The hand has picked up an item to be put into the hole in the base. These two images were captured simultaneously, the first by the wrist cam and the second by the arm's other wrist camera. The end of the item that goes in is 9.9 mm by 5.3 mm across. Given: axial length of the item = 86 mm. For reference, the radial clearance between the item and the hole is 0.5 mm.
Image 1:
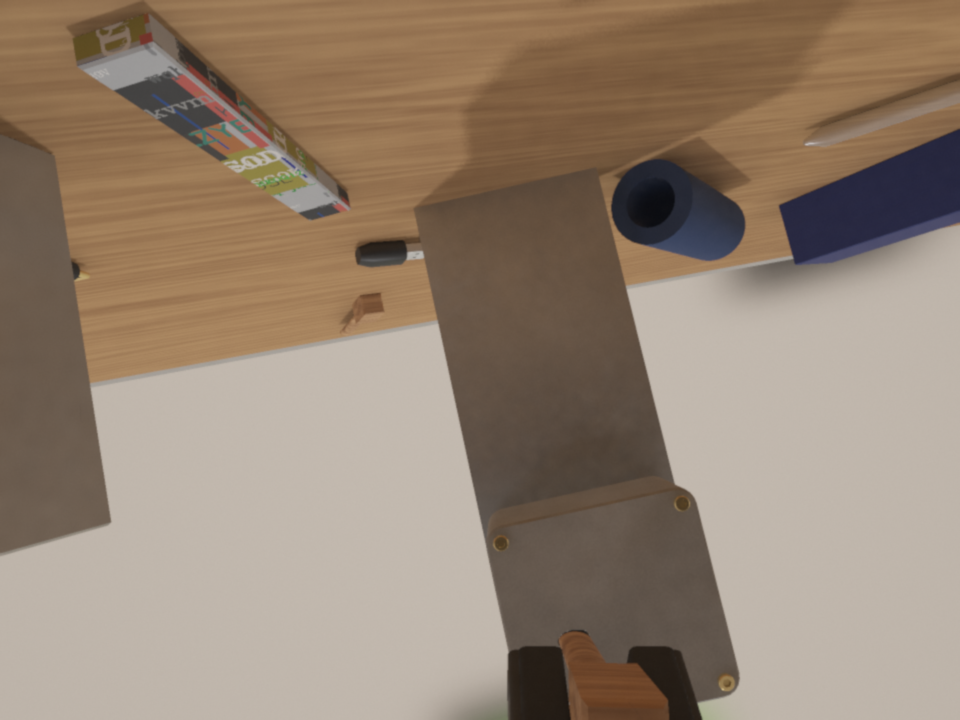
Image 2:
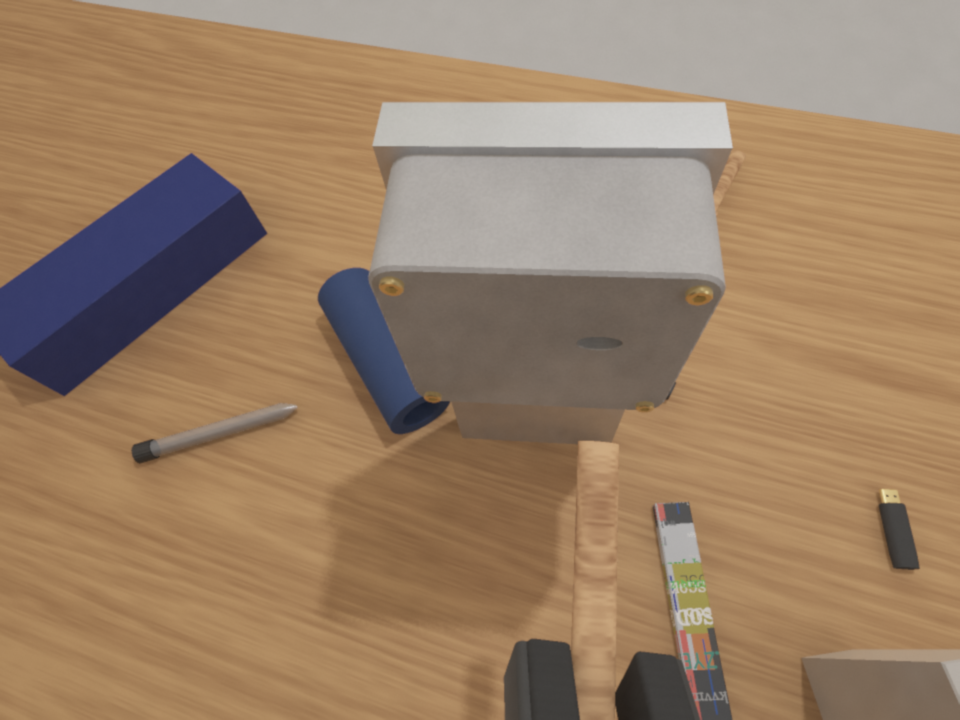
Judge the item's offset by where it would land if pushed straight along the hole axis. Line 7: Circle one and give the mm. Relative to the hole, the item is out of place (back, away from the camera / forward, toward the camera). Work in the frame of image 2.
Back, away from the camera, 9 mm

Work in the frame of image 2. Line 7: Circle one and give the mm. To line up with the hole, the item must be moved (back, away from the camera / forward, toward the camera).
Forward, toward the camera, 9 mm

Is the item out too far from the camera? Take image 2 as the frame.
Yes

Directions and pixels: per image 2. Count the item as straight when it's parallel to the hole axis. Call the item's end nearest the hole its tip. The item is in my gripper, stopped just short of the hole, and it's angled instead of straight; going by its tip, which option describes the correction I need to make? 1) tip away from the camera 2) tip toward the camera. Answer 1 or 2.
1

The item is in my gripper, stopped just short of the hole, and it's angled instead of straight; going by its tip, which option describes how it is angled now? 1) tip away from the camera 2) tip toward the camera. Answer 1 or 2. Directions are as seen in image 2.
2

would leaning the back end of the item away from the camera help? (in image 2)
no

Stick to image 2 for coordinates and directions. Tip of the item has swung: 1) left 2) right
2
